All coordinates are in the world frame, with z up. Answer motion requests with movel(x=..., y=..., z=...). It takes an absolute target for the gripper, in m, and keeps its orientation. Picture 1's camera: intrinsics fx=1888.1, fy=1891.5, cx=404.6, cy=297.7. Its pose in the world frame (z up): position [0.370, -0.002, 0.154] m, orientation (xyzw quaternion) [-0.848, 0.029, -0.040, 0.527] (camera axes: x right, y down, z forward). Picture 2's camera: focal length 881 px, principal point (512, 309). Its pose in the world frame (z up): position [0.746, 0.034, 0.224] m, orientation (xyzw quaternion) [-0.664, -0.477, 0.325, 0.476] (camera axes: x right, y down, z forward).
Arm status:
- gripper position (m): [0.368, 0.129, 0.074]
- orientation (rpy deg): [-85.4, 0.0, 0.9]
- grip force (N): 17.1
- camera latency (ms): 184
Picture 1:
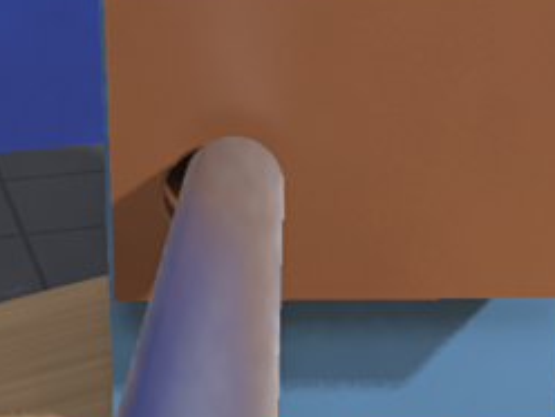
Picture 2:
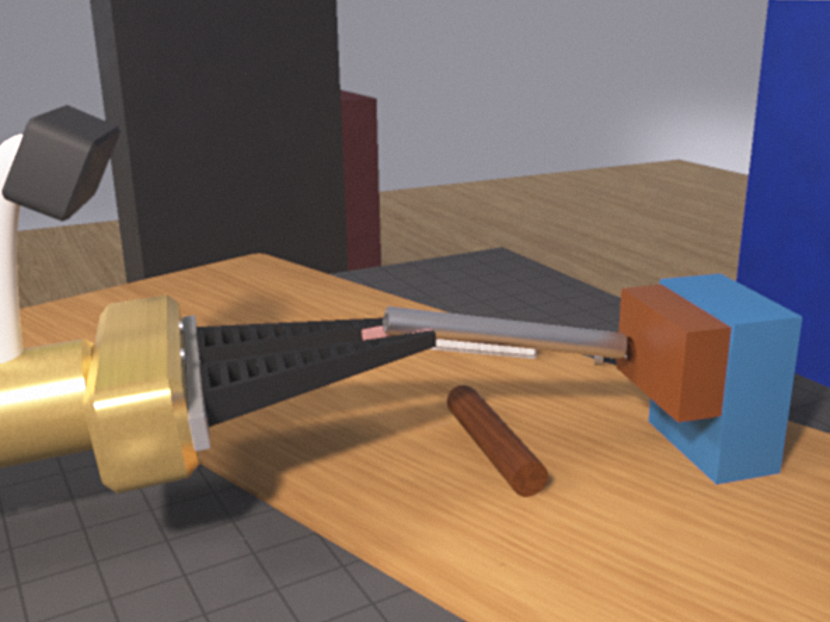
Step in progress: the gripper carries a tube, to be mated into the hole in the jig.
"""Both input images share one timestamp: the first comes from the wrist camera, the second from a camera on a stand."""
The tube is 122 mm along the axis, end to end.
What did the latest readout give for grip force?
17.1 N

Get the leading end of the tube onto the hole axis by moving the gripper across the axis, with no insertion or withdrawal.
movel(x=0.365, y=0.129, z=0.070)

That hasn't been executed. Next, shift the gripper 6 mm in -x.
movel(x=0.362, y=0.129, z=0.074)
